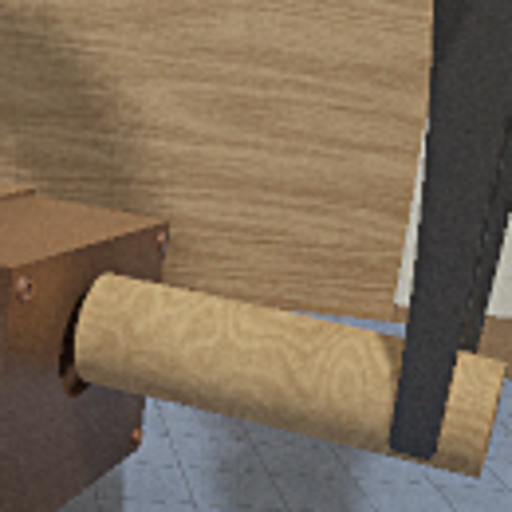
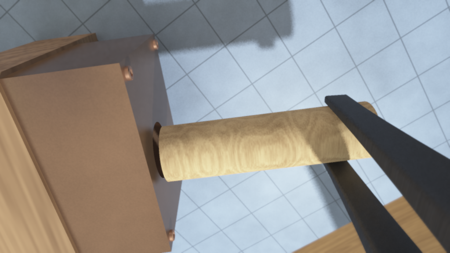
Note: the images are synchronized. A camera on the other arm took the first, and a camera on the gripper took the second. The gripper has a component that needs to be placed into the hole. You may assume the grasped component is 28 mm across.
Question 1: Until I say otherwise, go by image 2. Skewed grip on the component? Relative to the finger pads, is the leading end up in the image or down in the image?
Down

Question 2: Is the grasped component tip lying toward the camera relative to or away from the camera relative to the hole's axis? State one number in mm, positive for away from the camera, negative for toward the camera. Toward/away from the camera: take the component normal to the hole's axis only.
-4.0

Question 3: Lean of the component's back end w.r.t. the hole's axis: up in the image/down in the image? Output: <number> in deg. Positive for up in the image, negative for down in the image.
-0.2
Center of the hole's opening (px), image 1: (84, 342)
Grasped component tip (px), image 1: (98, 327)
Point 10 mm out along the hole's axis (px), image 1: (120, 350)
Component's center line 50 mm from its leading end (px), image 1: (286, 371)
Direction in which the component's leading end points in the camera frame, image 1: [-0.92, -0.24, 0.32]
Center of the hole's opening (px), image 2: (160, 149)
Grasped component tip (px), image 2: (166, 153)
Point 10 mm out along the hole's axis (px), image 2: (179, 147)
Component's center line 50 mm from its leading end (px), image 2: (264, 141)
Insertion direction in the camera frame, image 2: [-0.99, 0.13, 0.03]
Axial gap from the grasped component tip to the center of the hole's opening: 3.5 mm
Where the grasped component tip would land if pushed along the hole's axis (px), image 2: (159, 154)
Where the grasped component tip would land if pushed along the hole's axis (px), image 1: (86, 325)

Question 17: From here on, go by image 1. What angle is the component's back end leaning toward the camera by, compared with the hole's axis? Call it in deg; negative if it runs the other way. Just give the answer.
0.2
